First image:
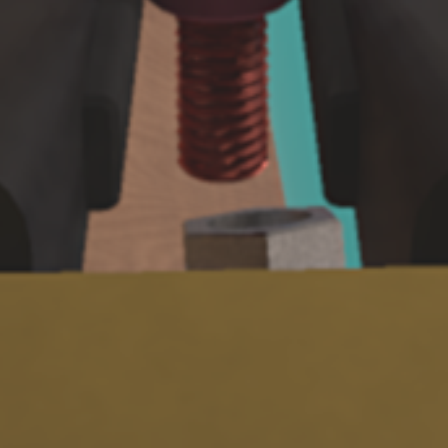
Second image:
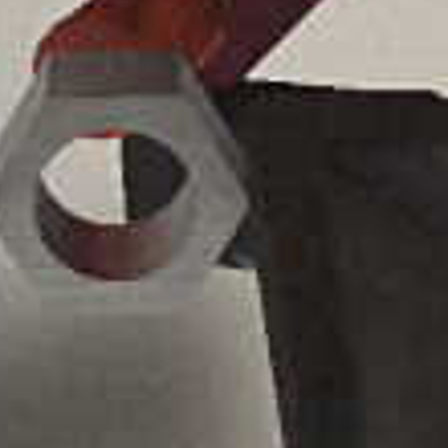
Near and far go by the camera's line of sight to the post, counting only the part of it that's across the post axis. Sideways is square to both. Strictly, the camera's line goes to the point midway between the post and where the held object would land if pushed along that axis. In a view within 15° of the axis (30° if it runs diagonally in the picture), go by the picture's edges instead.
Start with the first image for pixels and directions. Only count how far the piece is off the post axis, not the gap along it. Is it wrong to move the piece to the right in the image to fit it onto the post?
Yes
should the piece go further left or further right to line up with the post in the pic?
further left
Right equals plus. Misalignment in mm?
3.0 mm
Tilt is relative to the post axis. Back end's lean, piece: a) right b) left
a
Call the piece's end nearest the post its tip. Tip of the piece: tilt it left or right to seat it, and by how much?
Right by 4°
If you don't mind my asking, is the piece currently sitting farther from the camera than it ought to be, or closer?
closer
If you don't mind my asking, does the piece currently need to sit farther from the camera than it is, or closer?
farther
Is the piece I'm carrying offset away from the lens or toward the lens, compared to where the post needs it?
It's offset toward the lens.
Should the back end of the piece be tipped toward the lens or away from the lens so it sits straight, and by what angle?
Away from the lens, 23°
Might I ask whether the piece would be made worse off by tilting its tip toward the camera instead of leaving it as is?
No
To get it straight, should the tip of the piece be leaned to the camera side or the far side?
Lean it 23° to the camera side.
